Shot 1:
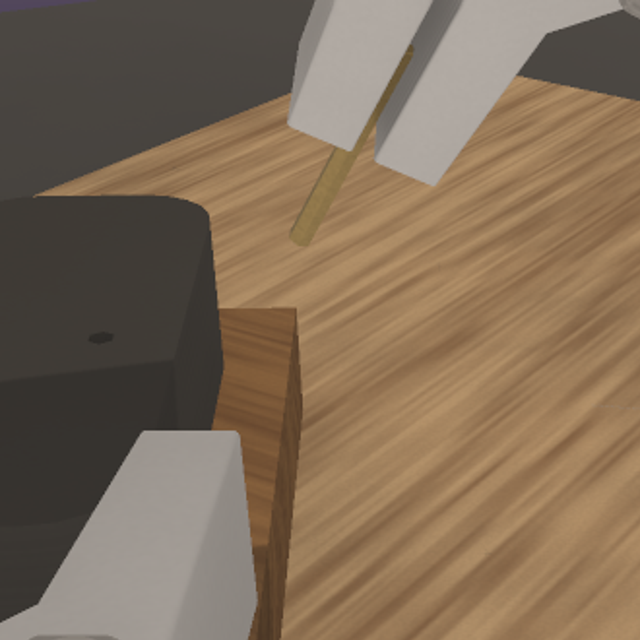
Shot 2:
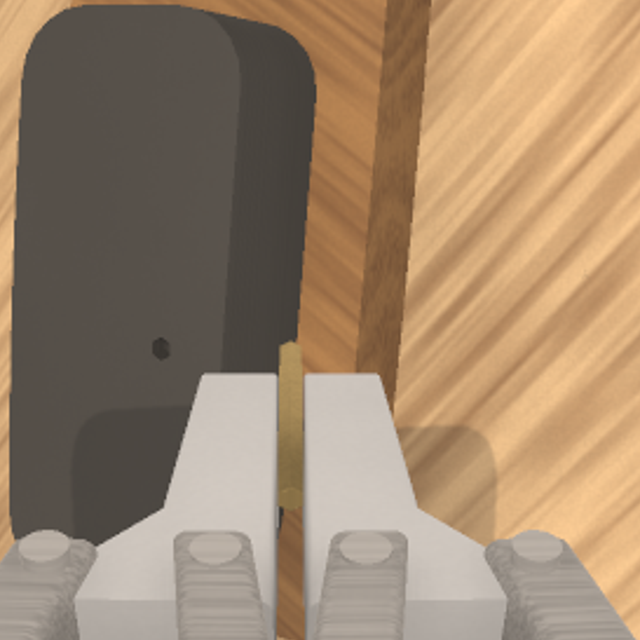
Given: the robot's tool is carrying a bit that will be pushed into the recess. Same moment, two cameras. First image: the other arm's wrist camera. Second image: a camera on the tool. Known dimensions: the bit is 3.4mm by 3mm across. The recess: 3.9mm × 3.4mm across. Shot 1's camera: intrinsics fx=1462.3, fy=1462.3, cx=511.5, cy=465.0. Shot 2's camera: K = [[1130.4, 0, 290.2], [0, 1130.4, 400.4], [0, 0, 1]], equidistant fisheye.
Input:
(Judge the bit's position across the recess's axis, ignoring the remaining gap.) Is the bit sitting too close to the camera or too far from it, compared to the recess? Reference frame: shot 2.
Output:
Too close

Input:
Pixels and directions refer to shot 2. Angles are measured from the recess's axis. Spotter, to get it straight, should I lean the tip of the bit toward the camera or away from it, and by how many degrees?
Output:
Toward the camera, 18°

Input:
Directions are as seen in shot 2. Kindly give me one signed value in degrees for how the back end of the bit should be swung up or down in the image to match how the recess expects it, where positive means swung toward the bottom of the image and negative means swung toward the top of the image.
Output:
-25°
